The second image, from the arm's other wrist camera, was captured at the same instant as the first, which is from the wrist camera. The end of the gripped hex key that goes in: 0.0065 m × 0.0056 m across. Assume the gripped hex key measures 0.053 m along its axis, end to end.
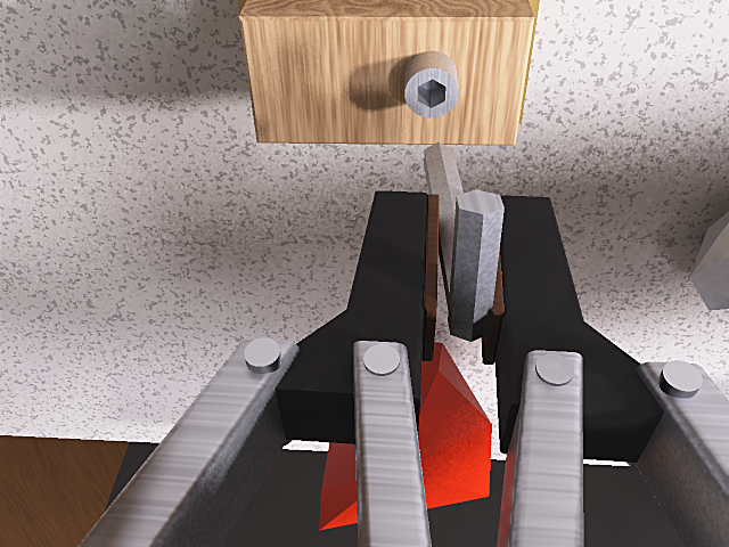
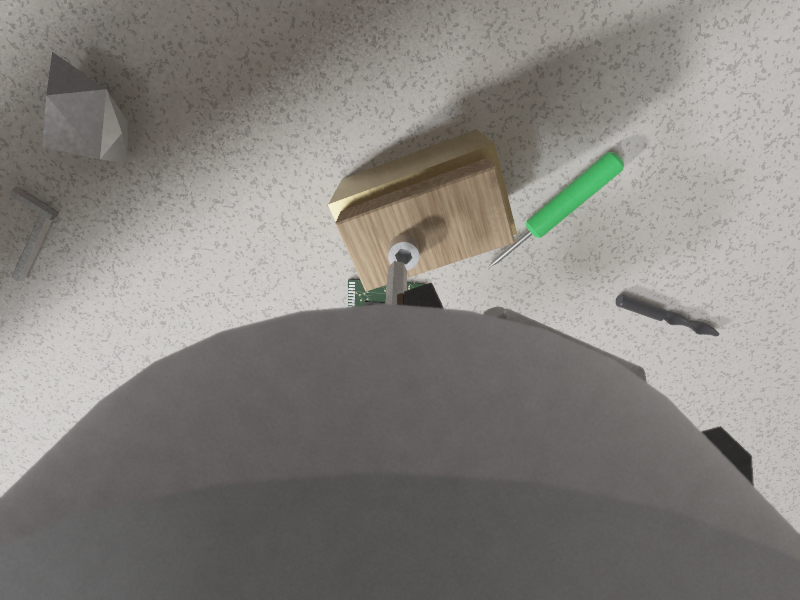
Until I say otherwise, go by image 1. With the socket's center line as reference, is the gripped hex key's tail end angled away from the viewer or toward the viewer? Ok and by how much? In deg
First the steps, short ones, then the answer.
If it were straight, the gripped hex key would be seen about 32° from end-on
It's seen about 26° from end-on
Its tail end leans 32 - 26 = 6° toward the viewer, so its leading end points away from the viewer
=> Toward, 6°

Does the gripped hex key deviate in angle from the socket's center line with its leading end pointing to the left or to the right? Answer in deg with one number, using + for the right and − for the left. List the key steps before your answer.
Leading end at [437, 155]
50 mm back along its center line: [470, 310]
If it were straight, that would be at [448, 339]
The difference has a component of 22.6 px to the right
At about 6.98 px/mm, that's 22.6 / 6.98 = 3.2 mm
Its tail end leans asin(3.2 / 50) = 4° that way, so its leading end points to the left
=> -4

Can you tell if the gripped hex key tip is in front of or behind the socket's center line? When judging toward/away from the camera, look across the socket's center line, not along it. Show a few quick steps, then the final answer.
Image 1: leading end at [437, 155], socket at [431, 93]
Image 2: leading end at [397, 268], socket at [403, 256]
Let g be the gap along the axis, d the offset away from image 1's camera, and s the offset to the right in image 1
s ≈ 0.6 mm
In image 1 it looks 12.2 mm out along the axis: 0.46 g + 0.89 d = 12.2
In image 2 it looks 3.9 mm out along the axis: 0.37 g - 0.84 d + 0.39 s = 3.9
Solving: g = 18.9 mm, d = 4.0 mm
=> Behind
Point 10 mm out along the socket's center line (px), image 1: [432, 116]
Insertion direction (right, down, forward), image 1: [0.04, -0.67, 0.74]
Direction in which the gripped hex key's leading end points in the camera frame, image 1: [-0.01, -0.58, 0.82]
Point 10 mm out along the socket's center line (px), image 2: [403, 267]
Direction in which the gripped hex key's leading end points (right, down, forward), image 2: [0.01, -0.57, 0.82]
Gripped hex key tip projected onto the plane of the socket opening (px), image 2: [397, 248]
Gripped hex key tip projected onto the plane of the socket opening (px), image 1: [435, 110]

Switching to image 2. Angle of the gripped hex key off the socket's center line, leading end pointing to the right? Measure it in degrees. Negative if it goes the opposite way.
1
